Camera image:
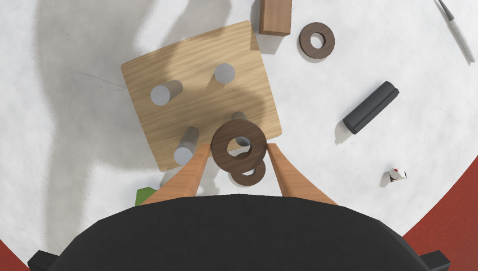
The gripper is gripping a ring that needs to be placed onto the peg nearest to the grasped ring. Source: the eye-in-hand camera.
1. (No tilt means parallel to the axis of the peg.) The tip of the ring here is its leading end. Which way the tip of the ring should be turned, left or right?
It should be turned to the right.
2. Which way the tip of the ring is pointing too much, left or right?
It points too much to the left.
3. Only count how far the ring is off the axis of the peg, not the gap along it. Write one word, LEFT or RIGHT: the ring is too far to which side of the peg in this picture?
LEFT
